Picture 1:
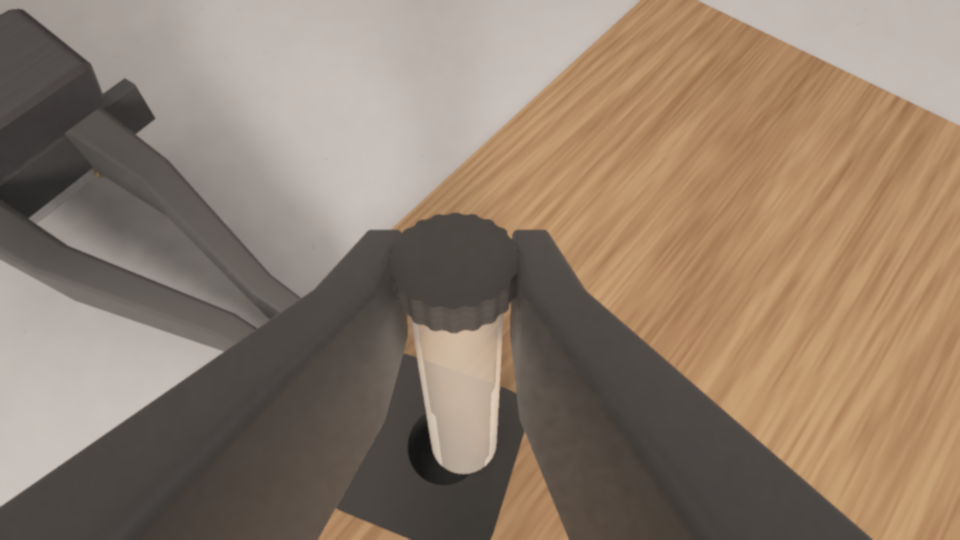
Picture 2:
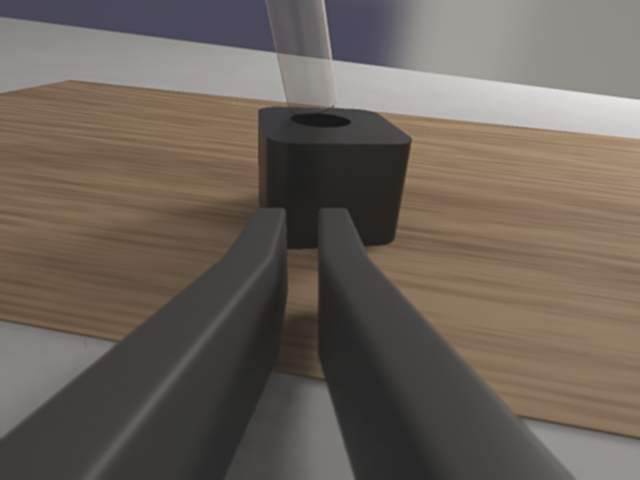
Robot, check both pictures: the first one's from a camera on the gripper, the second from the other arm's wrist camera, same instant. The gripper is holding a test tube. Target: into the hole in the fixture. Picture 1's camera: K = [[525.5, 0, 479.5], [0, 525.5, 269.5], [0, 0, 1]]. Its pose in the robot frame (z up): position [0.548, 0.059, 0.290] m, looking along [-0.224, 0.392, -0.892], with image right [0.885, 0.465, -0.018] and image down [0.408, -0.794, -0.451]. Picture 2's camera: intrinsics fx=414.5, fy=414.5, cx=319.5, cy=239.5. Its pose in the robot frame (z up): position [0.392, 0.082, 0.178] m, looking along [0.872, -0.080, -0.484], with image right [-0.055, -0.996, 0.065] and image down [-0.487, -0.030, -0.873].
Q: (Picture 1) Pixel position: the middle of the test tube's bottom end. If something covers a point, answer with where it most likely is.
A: (464, 442)
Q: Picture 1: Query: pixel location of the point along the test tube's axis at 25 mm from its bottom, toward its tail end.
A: (461, 395)
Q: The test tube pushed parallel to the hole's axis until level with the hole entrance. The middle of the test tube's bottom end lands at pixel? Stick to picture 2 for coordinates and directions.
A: (312, 116)
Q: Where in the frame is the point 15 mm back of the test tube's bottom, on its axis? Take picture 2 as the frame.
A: (304, 59)
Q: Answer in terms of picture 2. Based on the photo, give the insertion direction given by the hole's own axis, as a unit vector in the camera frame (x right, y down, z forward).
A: [-0.07, 0.87, 0.48]
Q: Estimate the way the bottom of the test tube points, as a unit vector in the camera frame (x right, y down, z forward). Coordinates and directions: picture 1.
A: [0.00, 0.66, 0.75]
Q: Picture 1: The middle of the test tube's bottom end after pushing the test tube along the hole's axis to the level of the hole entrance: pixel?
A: (464, 444)
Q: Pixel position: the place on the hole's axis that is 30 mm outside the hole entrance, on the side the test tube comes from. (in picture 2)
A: (327, 14)
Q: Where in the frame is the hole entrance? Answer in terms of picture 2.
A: (320, 119)
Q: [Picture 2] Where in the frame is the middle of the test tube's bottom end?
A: (313, 107)
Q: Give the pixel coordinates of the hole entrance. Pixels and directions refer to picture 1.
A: (444, 445)
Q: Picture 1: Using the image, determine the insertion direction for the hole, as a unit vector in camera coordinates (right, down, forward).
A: [0.02, 0.45, 0.89]
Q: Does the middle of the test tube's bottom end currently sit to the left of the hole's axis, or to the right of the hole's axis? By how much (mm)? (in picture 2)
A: 2.7 mm left
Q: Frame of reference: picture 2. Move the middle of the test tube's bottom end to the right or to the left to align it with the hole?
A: right
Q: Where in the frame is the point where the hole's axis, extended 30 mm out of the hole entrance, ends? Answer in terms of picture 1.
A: (433, 423)
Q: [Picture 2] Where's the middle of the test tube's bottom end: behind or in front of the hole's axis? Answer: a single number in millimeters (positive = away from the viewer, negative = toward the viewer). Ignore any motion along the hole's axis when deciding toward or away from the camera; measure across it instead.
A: 4.4
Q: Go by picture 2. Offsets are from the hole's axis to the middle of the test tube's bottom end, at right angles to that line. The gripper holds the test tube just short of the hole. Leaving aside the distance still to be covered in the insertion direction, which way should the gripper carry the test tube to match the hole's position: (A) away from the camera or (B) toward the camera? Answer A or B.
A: B
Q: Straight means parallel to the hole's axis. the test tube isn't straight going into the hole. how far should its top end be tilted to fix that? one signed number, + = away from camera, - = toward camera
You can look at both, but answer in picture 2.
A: +7°
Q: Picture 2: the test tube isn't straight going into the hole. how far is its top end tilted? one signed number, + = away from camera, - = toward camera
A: -7°
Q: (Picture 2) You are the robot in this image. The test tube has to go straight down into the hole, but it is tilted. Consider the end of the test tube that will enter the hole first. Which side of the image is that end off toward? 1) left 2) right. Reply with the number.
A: 2
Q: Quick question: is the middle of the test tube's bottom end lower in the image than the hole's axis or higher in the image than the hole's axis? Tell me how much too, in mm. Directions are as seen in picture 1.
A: 0.1 mm higher
